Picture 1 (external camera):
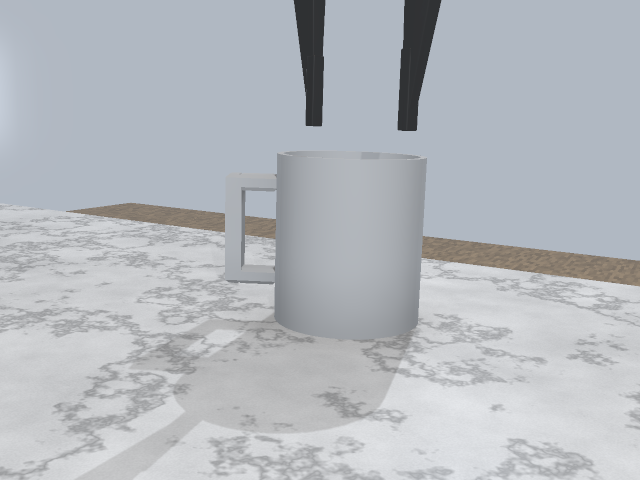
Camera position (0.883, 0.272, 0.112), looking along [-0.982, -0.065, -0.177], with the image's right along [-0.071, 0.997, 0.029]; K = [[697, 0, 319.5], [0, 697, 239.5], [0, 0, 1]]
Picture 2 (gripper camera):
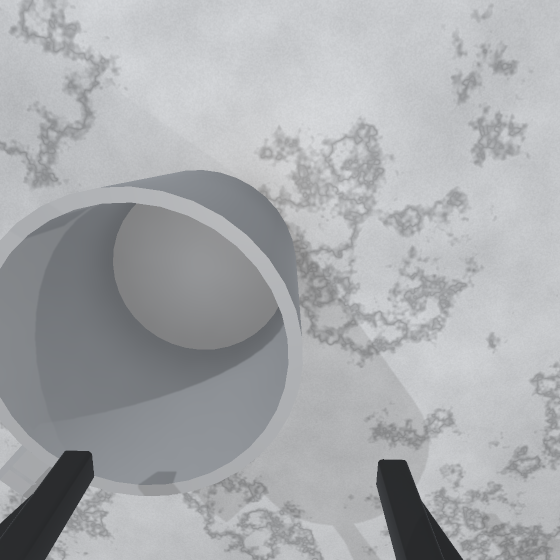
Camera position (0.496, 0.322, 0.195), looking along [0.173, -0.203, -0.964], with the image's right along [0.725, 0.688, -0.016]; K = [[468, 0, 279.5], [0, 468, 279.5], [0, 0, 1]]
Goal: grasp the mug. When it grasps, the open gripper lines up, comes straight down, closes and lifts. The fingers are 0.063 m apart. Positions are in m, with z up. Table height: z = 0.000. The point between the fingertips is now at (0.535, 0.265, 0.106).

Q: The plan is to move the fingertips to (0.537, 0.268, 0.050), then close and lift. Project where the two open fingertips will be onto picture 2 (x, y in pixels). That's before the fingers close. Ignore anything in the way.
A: (171, 356) and (358, 361)

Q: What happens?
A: It's held firmly, and lifts cleanly.
